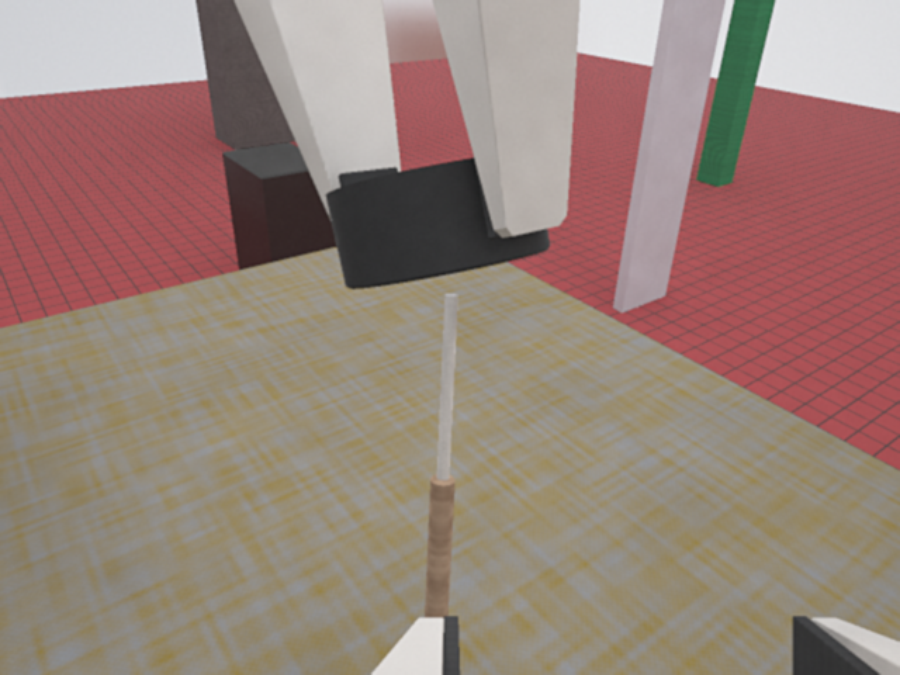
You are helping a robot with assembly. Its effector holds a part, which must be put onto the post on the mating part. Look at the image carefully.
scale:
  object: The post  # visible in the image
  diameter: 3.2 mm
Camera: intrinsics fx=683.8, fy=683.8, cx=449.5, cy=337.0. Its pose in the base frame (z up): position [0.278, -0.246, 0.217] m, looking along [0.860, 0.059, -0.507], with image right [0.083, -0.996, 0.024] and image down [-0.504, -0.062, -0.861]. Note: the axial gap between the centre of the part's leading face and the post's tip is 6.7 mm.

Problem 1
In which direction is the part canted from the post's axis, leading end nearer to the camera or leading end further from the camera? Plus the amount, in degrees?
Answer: Nearer, 5 degrees
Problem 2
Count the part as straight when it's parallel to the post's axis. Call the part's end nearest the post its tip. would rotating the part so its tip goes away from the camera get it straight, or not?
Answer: yes
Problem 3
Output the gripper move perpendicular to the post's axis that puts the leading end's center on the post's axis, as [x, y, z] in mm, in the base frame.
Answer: [1.6, -1.0, -0.5]
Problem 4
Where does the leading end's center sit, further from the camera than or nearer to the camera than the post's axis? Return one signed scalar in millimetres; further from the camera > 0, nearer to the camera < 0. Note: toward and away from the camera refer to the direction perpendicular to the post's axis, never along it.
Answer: -1.6
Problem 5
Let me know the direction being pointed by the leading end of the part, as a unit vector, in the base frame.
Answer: [-0.34, -0.24, -0.91]
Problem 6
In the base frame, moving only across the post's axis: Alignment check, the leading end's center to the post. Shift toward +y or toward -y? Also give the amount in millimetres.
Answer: -y, 1.0 mm
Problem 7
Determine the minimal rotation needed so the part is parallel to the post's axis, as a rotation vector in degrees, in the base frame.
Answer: [13, -4, -4]
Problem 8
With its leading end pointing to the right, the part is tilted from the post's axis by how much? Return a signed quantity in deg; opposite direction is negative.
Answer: +14
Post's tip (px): [451, 295]
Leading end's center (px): [448, 268]
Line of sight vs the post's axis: 79 degrees
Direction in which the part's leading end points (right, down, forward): [0.19, 0.97, 0.15]
